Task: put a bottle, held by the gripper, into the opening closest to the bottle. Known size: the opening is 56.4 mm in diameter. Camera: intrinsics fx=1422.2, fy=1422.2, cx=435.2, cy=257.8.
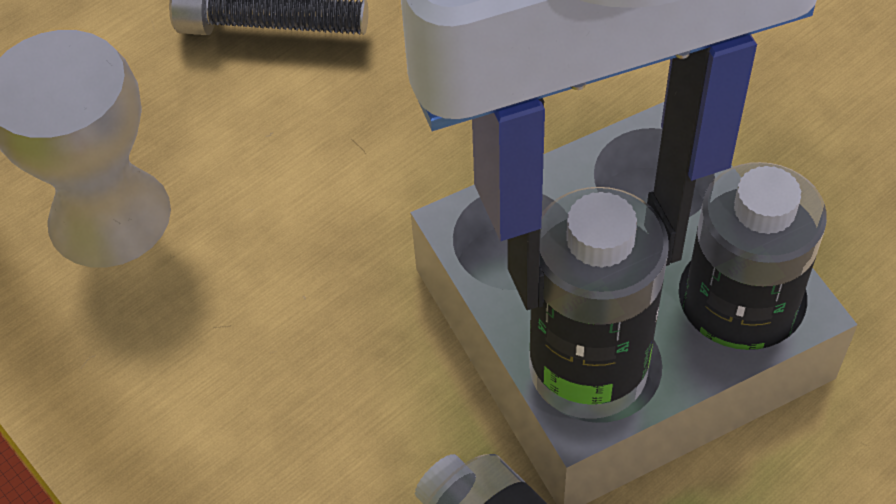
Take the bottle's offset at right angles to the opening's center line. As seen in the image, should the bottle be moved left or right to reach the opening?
Right

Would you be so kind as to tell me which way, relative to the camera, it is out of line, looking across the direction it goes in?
Toward the camera

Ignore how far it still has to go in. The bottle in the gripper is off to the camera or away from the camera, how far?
To the camera, 8.1 mm.

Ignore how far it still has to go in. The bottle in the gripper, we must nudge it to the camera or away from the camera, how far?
Away from the camera, 8.1 mm.
